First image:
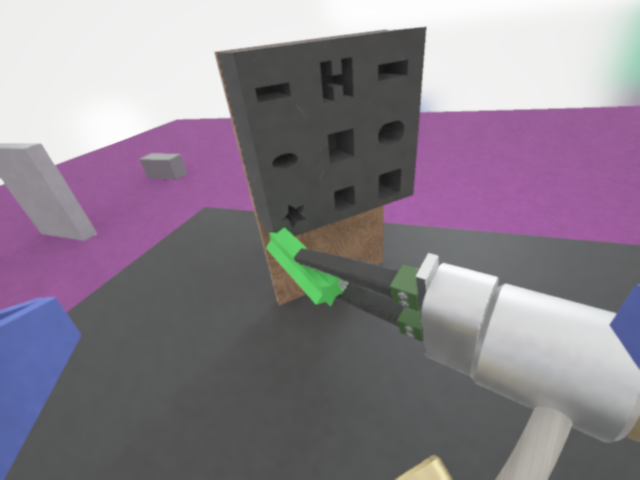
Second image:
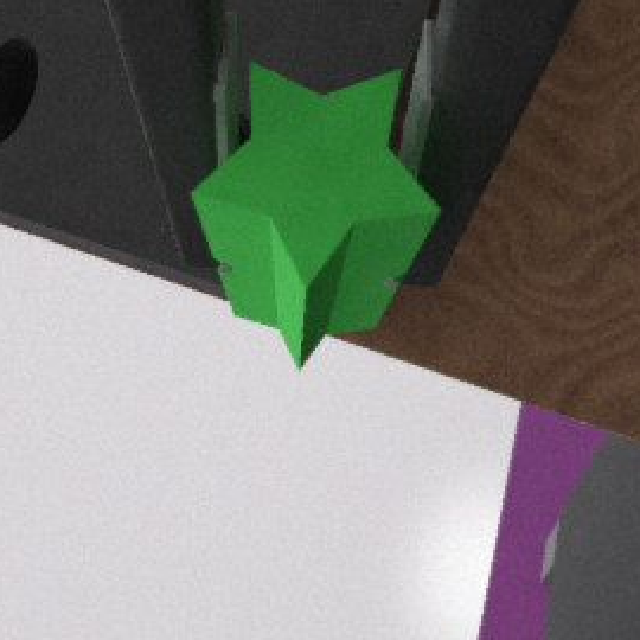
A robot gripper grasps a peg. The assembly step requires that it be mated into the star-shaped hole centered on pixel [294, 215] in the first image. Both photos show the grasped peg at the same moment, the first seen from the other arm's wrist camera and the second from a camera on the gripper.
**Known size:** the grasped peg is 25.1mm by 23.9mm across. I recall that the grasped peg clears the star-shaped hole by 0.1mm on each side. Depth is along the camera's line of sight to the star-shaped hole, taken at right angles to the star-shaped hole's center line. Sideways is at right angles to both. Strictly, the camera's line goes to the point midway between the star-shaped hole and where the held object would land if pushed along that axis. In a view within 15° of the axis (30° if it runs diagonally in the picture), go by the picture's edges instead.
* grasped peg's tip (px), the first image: x=278, y=240
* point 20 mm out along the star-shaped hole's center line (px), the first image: x=303, y=224
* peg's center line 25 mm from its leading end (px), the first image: x=290, y=252
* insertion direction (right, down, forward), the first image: [-0.44, -0.48, 0.76]
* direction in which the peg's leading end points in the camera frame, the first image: [-0.54, -0.47, 0.70]
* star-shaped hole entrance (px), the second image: x=248, y=166
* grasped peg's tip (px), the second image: x=305, y=300
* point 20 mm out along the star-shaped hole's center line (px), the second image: x=236, y=143
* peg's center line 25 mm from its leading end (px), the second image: x=307, y=274
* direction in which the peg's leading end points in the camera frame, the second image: [0.16, 0.20, 0.97]
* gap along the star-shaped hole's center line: 2 mm
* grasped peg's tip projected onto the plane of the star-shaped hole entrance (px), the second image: x=305, y=300
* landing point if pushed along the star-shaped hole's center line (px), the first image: x=277, y=238
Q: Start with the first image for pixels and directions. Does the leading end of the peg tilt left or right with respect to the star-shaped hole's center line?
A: left
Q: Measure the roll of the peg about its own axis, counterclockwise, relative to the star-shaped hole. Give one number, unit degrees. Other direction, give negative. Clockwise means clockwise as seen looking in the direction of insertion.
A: 14
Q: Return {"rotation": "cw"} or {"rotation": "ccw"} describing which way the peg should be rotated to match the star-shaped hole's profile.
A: {"rotation": "cw"}
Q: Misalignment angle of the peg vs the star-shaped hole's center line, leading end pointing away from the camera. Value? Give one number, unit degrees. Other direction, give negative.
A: -4
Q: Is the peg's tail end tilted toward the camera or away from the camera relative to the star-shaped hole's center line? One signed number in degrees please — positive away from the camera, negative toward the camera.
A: 4
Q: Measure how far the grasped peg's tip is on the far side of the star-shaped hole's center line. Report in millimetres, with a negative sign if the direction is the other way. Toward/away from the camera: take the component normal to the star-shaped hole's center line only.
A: 8
